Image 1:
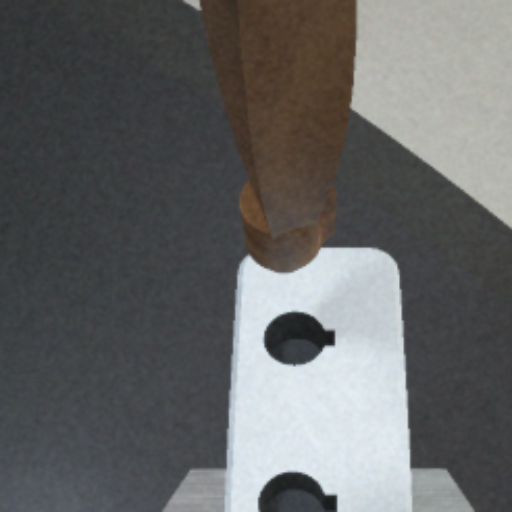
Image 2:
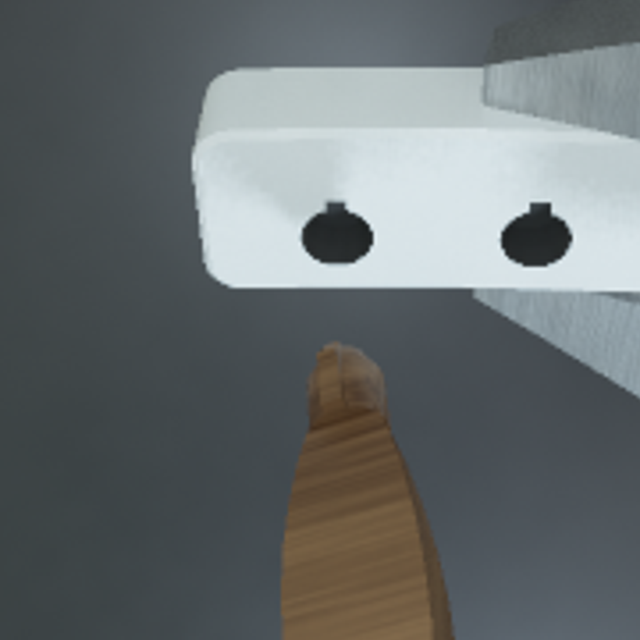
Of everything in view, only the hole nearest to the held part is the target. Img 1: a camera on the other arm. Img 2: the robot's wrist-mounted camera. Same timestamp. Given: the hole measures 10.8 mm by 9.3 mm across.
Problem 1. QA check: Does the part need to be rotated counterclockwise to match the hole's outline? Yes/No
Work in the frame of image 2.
No

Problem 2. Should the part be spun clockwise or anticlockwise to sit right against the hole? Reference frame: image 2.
clockwise

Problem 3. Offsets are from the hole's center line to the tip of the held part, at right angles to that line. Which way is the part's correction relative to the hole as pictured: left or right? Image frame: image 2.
Left

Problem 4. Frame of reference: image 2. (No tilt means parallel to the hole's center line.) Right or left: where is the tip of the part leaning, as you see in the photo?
left
